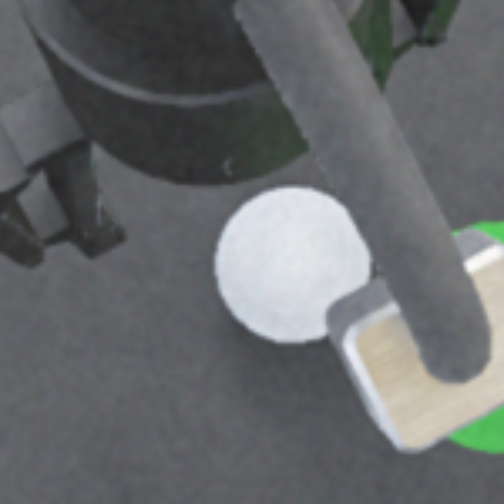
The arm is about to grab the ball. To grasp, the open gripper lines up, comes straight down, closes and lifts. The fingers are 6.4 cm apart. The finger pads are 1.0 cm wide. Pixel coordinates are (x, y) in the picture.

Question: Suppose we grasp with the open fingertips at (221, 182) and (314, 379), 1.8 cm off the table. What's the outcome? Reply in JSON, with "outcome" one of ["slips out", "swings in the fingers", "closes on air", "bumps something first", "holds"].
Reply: {"outcome": "holds"}
